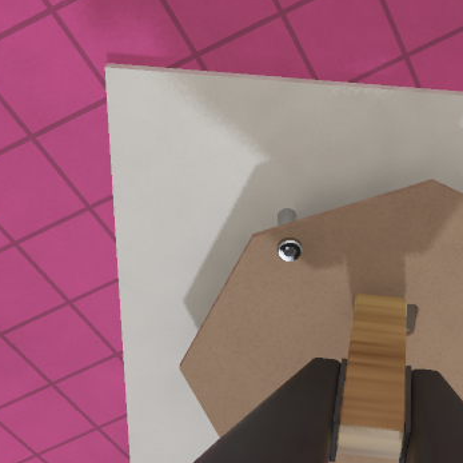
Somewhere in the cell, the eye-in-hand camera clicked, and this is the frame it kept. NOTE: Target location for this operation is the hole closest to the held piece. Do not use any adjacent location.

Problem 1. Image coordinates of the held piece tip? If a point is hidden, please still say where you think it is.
(380, 308)
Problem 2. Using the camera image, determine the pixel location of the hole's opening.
(388, 320)
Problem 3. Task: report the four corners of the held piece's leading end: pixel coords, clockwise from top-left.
(356, 292), (407, 297), (403, 324), (353, 318)
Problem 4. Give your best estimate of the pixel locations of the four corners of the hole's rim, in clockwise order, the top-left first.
(363, 304), (419, 305), (412, 335), (358, 335)
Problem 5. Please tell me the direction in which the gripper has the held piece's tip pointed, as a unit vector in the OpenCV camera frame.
[0.07, -0.48, 0.87]
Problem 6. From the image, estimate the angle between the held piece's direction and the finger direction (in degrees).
0.0°
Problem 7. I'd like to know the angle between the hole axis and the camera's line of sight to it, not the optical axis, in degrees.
41.2°
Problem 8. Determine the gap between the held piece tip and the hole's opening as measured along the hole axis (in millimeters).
1 mm
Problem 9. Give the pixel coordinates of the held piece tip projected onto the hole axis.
(389, 323)
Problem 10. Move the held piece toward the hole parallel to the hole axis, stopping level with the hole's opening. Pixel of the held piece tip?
(379, 304)
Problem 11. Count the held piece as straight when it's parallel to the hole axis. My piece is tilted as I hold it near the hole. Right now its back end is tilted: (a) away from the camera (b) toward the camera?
b
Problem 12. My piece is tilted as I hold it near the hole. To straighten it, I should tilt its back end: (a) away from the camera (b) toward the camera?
a
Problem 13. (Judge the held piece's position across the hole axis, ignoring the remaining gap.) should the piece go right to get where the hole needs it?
yes
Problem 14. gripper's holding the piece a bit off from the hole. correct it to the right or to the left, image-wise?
to the right
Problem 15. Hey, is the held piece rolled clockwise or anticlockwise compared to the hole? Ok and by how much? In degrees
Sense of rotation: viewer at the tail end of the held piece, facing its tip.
Anticlockwise, 2.7°
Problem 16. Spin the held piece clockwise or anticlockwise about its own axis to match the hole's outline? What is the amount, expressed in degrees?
Clockwise, 2.7°
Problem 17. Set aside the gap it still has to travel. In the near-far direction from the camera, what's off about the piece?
It's too near the camera.
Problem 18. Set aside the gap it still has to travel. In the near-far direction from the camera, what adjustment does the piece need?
Move it farther from the camera.
